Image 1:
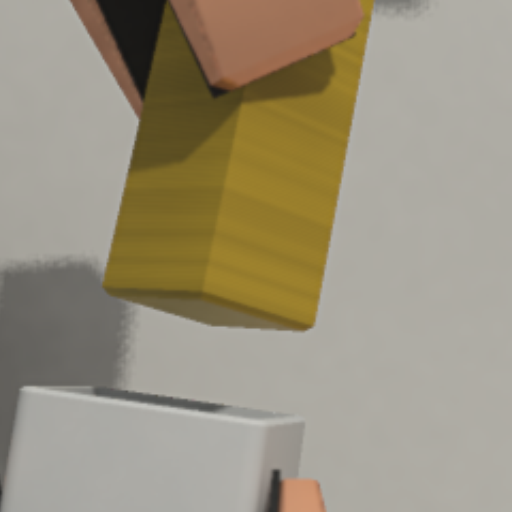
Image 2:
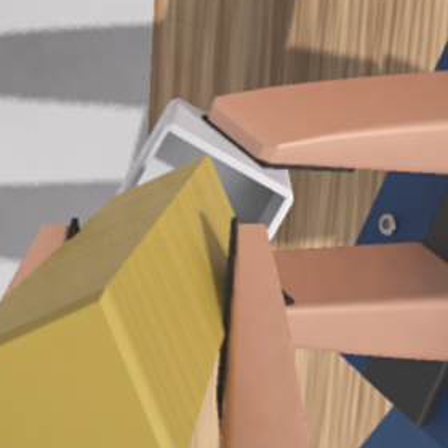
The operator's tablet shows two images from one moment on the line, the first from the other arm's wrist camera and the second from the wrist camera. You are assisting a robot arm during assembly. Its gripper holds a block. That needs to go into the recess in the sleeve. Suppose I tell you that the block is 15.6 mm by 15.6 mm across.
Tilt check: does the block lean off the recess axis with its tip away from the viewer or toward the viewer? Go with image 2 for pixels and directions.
Away
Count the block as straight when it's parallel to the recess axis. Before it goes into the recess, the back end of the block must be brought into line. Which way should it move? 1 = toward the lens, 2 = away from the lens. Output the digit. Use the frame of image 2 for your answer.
2
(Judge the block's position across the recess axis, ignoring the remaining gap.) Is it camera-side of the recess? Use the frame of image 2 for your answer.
Yes.
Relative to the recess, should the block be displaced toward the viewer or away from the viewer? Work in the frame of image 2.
Away from the viewer
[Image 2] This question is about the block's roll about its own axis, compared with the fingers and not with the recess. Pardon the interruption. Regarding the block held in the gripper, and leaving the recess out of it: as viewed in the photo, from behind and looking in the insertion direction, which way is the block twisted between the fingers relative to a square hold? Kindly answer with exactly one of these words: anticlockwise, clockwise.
anticlockwise
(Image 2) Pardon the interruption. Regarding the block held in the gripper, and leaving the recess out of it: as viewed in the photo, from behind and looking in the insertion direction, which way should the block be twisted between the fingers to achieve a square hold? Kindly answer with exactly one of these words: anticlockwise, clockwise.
clockwise
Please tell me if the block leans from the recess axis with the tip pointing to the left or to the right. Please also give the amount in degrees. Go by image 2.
Right, 5 degrees
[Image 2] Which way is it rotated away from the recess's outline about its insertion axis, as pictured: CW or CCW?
CW
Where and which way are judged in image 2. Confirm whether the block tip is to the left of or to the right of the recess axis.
Left
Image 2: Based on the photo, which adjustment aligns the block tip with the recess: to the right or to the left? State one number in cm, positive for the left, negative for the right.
-0.2
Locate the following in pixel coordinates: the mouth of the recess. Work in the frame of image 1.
(171,401)
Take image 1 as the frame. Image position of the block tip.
(206,313)
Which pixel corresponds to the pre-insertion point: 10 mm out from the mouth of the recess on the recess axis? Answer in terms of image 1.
(186,300)
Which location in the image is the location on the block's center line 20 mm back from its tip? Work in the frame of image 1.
(245,125)
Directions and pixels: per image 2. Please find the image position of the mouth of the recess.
(193,223)
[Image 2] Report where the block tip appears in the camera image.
(181,223)
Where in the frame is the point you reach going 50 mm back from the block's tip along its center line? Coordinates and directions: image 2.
(122,314)
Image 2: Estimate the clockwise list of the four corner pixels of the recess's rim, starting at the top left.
(168,130), (286,197), (217,317), (98,250)
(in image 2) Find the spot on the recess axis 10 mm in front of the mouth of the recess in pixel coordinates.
(190,242)
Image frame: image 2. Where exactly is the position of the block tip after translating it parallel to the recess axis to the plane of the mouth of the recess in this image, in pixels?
(184,207)
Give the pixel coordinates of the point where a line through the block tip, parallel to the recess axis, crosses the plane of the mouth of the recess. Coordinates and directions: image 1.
(192,404)
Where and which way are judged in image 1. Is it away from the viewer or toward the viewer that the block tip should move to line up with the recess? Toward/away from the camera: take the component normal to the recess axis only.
Toward
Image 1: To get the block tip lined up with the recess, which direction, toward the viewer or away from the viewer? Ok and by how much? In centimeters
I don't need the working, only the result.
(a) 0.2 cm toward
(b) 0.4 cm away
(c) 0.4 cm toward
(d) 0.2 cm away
a
